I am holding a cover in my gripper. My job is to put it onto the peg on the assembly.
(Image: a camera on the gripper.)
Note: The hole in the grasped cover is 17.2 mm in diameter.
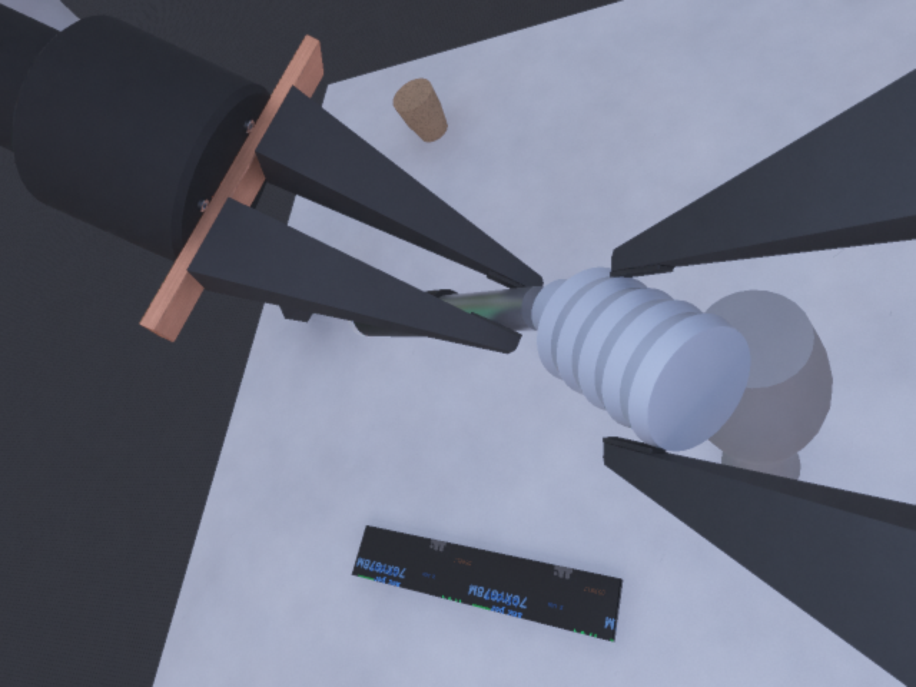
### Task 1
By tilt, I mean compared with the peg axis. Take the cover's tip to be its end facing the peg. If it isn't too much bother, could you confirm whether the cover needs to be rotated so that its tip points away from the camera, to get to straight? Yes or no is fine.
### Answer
No
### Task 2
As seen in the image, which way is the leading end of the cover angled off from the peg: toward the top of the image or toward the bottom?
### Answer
top
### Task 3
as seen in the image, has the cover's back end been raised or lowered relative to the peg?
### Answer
it's been lowered.
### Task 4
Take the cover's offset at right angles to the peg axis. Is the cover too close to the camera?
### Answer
Yes.
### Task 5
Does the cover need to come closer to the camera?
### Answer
No.
